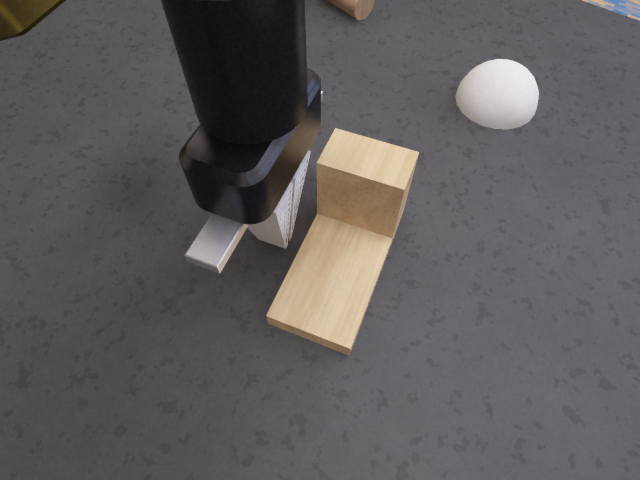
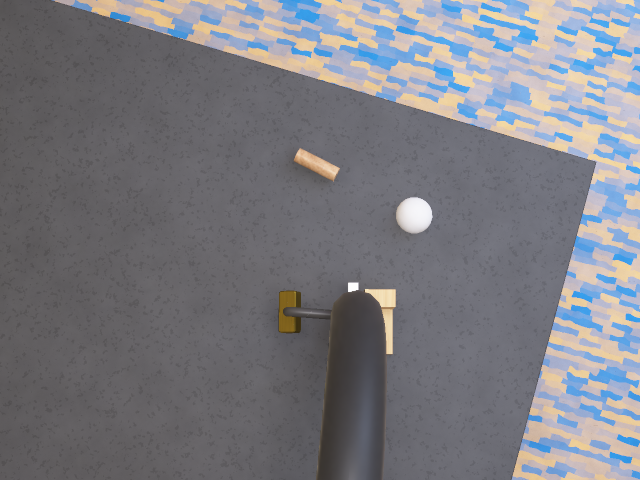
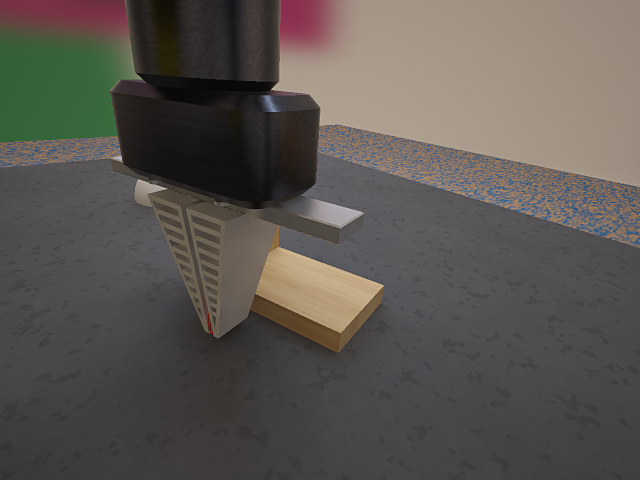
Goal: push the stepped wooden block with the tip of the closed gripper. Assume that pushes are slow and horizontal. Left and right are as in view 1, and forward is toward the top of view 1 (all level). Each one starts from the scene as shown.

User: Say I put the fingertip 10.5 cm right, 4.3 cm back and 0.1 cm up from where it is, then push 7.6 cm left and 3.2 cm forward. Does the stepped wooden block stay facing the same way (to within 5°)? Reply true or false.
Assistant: false

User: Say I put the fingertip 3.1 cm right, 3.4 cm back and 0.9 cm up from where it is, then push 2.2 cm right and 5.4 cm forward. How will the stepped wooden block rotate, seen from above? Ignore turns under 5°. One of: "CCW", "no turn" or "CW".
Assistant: no turn

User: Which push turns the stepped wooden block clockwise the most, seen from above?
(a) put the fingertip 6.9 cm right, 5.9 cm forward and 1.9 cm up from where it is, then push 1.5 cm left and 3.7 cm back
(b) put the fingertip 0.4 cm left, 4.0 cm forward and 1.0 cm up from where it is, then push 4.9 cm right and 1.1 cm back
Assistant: (b)
